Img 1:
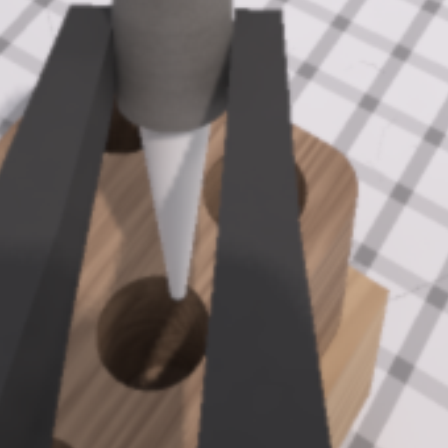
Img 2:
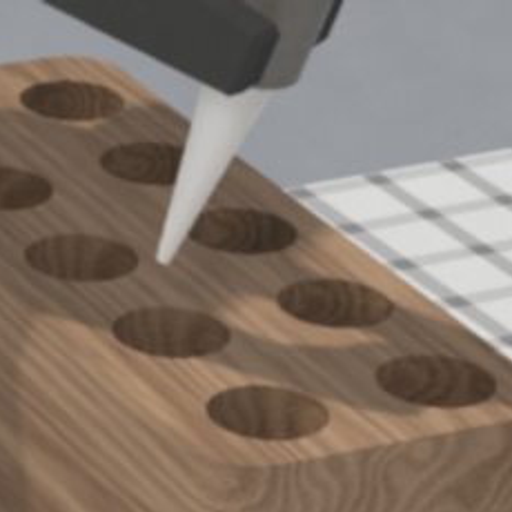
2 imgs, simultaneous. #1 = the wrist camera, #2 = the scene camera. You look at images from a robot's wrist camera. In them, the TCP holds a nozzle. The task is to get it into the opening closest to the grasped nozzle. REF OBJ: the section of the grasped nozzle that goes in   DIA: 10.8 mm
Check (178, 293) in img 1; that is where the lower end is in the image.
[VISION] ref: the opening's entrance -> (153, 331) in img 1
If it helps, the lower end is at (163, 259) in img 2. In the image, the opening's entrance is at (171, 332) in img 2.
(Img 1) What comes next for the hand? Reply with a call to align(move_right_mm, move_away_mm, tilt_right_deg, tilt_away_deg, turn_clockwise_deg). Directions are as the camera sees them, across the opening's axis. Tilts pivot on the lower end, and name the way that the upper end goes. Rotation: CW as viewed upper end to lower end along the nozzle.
align(-4.3, 0.9, -3, -17, 0)
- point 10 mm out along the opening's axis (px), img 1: (150, 303)
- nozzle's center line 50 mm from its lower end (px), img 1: (173, 16)
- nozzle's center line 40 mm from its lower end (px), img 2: (255, 41)
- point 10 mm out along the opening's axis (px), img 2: (175, 272)
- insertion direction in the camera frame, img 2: [-0.04, 0.88, 0.48]
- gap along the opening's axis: 1.38 cm
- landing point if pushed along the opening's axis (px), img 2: (156, 342)
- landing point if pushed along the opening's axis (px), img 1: (181, 332)
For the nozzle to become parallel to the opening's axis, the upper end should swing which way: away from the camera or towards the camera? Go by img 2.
away
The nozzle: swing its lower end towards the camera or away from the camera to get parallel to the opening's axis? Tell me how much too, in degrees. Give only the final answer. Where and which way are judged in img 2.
towards, 8 degrees
